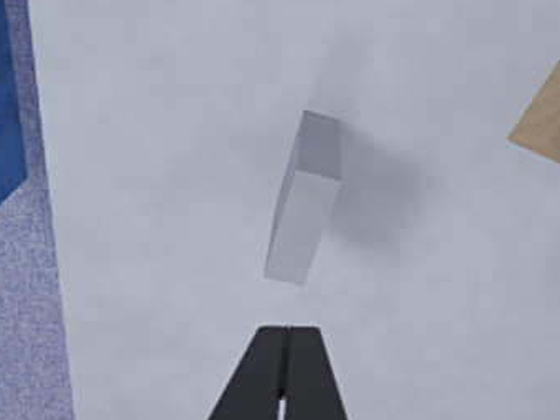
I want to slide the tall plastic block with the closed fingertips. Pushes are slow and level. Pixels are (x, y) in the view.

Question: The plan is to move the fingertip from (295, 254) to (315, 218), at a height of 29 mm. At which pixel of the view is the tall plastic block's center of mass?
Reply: (303, 193)

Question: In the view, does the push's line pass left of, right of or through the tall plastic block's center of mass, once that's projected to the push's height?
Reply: Right of it

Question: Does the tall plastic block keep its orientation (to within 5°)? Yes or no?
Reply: No
